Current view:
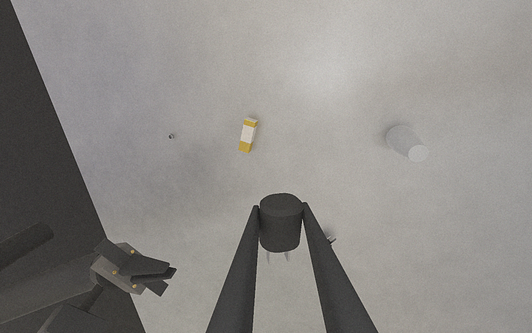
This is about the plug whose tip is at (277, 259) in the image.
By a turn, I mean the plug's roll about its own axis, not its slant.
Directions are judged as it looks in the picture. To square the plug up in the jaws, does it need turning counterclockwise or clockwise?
Clockwise
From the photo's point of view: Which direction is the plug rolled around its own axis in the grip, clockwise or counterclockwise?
Counterclockwise
